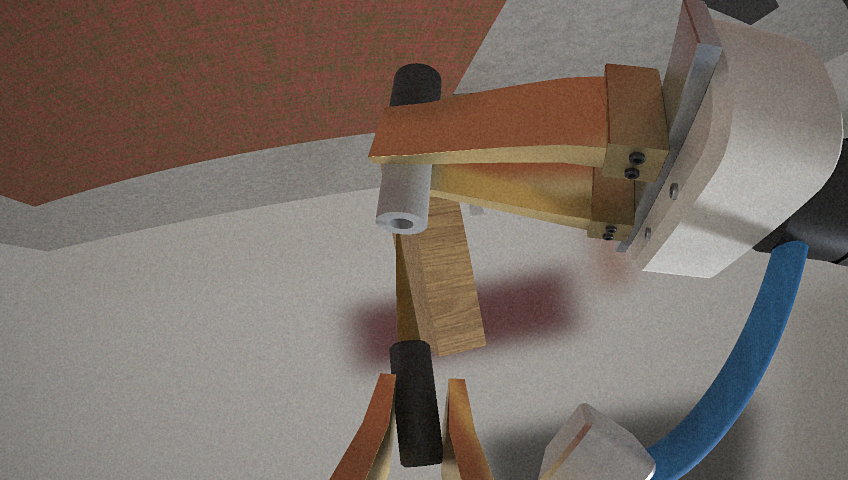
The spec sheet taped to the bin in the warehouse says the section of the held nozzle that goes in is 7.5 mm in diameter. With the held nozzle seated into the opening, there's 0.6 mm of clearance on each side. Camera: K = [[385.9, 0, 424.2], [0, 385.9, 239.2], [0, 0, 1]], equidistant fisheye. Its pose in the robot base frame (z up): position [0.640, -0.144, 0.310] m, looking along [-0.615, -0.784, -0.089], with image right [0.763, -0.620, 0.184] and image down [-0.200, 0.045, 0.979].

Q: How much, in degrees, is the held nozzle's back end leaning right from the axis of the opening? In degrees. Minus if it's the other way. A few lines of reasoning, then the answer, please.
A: Tip at (397, 234)
50 mm back along its center line: (412, 378)
If it were straight, that would be at (383, 381)
The difference has a component of 28.1 px right
At about 3.29 px/mm, that's 28.1 / 3.29 = 8.5 mm
Its back end leans asin(8.5 / 50) = 10° that way, so its tip points left
Final answer: 10
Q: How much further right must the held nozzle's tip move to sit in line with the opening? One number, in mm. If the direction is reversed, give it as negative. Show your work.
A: Tip at (397, 234), opening at (401, 223)
Gap along the axis ≈ 3.7 mm
Pushed straight in, it lands at (399, 225)
Its miss has a component of 2.1 px left
Scale that way ≈ 2.85 px/mm
Offset = 2.1 / 2.85 = 0.7 mm
Final answer: 0.7
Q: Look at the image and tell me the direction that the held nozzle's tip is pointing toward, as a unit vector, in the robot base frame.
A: [-0.23, -0.37, -0.90]
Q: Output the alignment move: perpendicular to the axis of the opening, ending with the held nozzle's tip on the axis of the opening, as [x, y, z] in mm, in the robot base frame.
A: [1.5, 0.3, -0.1]
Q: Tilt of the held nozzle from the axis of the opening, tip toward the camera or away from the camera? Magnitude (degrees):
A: Away, 9°
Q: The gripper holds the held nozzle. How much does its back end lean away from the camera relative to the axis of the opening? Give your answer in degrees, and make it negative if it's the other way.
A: -9
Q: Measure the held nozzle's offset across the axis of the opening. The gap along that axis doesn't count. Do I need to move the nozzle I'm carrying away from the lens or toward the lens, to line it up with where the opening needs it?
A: I need to move it toward the lens.
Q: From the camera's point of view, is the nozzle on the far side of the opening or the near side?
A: The far side
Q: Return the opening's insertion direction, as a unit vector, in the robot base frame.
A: [0.00, -0.39, -0.92]
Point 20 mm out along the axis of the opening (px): (395, 278)
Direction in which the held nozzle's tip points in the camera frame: [-0.12, -0.85, 0.51]
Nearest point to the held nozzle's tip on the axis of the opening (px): (400, 233)
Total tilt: 13°
